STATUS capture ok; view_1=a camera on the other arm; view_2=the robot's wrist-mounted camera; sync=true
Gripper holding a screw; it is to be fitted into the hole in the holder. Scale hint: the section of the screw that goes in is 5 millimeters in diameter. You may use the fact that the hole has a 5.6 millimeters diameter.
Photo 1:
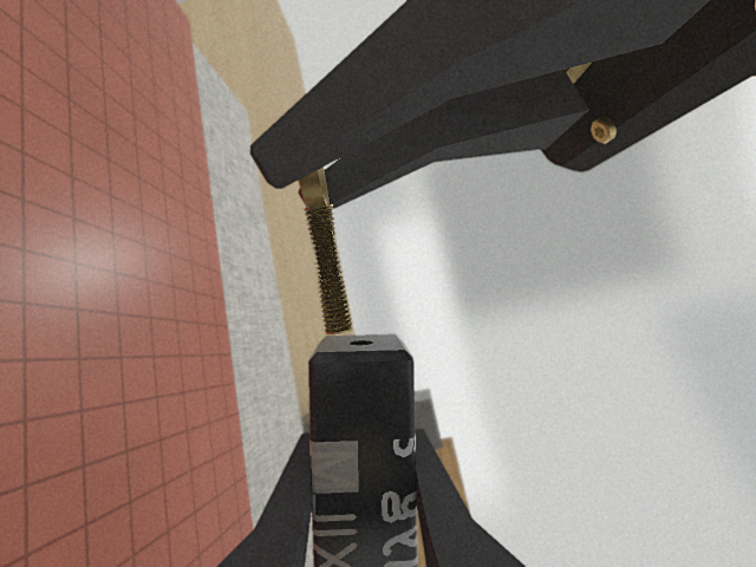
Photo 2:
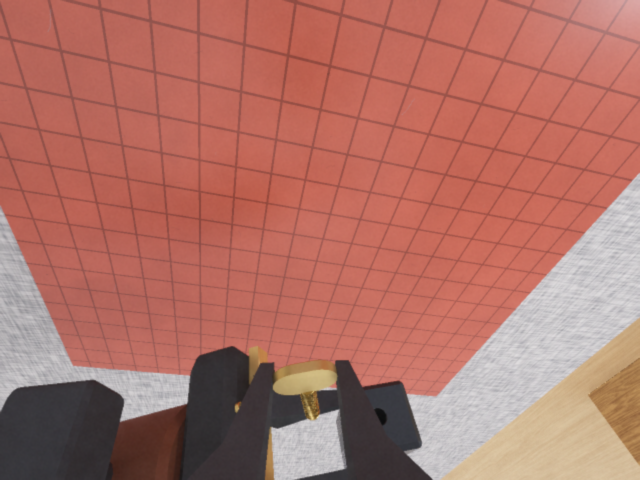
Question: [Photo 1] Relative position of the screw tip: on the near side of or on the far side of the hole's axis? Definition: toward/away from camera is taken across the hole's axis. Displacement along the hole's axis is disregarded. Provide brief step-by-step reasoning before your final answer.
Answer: Photo 1: tip at (339, 331), hole at (360, 342)
Photo 2: tip at (312, 412), hole at (379, 416)
Let g be the gap along the axis, d the offset away from photo 1's camera, and s the offset to the right in photo 1
s ≈ -4.1 mm
In photo 1 it looks 2.0 mm out along the axis: 0.98 g + 0.19 d = 2.0
In photo 2 it looks -14.5 mm out along the axis: 0.26 g + 0.79 d - 0.55 s = -14.5
Solving: g = 6.6 mm, d = -23.4 mm
Final answer: Near side
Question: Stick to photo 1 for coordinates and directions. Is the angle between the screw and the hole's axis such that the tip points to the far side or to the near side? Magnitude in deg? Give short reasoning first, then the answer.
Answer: Tip at (339, 331)
20 mm back along its center line: (319, 211)
If it were straight, that would be at (336, 211)
The difference has a component of 1.2 px to the near side
At about 1.1 px/mm, that's 1.2 / 1.1 = 1.1 mm
Its rear end leans asin(1.1 / 20) = 3° that way, so its tip points to the far side
Final answer: Far side, 3 deg
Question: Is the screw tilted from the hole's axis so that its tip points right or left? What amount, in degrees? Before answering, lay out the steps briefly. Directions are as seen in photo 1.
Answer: Tip at (339, 331)
20 mm back along its center line: (319, 211)
If it were straight, that would be at (336, 211)
The difference has a component of 17.3 px left
At about 6.11 px/mm, that's 17.3 / 6.11 = 2.8 mm
Its rear end leans asin(2.8 / 20) = 8° that way, so its tip points right
Final answer: Right, 8 deg
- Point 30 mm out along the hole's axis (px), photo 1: (358, 213)
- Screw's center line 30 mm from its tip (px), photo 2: (303, 372)
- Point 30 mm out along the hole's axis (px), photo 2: (396, 393)
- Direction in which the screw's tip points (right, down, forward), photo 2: [0.07, 0.75, 0.66]
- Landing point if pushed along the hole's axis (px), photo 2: (312, 417)
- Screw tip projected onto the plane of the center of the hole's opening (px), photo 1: (340, 370)
